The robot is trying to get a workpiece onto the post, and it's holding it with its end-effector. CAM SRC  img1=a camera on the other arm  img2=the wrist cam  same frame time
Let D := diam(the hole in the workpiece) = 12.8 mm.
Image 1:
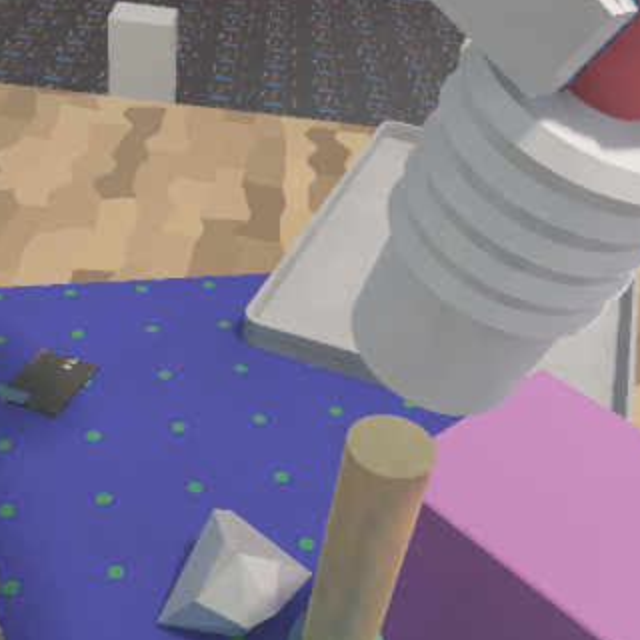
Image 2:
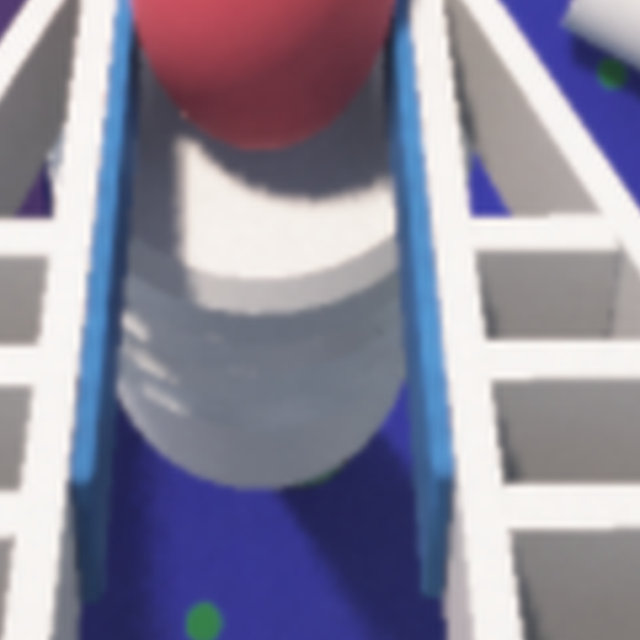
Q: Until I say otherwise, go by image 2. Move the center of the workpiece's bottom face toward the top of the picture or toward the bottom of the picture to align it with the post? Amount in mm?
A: 2.3 mm up
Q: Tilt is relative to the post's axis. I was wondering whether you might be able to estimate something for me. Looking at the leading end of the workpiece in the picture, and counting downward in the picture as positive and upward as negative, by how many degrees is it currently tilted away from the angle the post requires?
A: +16°
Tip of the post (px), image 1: x=391, y=445
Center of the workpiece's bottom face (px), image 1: x=434, y=343
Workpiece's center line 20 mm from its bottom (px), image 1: x=512, y=226
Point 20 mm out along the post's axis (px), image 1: x=426, y=321
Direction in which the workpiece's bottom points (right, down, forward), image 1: [-0.27, 0.56, 0.78]
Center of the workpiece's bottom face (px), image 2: x=259, y=323
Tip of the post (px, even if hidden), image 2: x=334, y=311
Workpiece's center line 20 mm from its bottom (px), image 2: x=260, y=202
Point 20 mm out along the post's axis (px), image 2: x=343, y=278
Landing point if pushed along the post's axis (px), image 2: x=259, y=342
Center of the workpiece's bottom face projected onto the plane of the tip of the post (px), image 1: x=412, y=419
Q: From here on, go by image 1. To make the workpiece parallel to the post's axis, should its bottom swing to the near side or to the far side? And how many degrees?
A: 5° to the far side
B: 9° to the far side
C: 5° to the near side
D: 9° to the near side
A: D
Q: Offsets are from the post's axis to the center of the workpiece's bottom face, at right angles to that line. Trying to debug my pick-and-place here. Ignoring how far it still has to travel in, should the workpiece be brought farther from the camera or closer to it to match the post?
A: Closer
